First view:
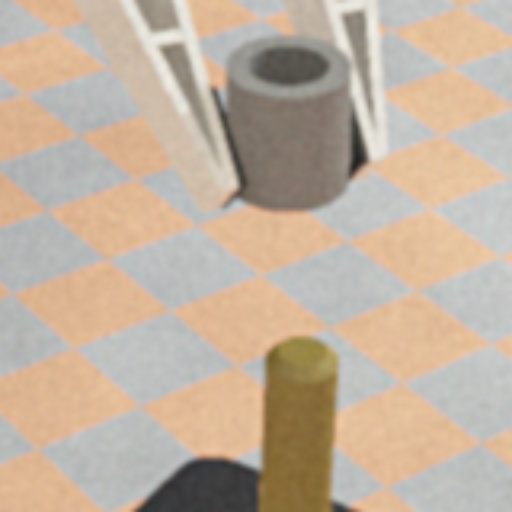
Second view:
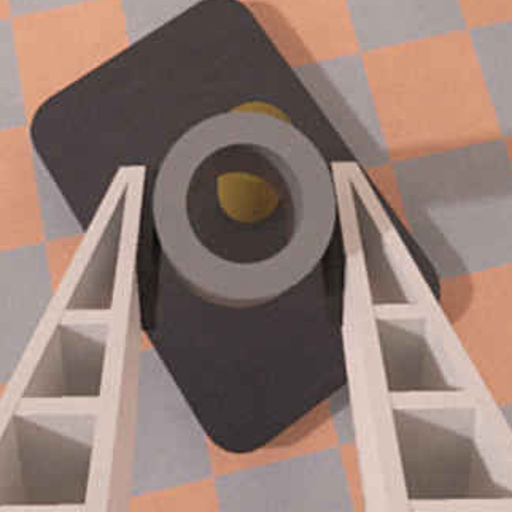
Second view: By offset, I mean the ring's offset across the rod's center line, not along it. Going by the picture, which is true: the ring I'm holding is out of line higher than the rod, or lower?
lower
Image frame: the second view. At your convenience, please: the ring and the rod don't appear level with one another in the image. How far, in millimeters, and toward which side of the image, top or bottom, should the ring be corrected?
Toward the top, 14.5 mm
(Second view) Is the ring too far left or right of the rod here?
left
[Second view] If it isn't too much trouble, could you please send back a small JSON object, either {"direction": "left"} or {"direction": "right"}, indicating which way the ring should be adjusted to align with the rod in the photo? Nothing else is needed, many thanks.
{"direction": "right"}
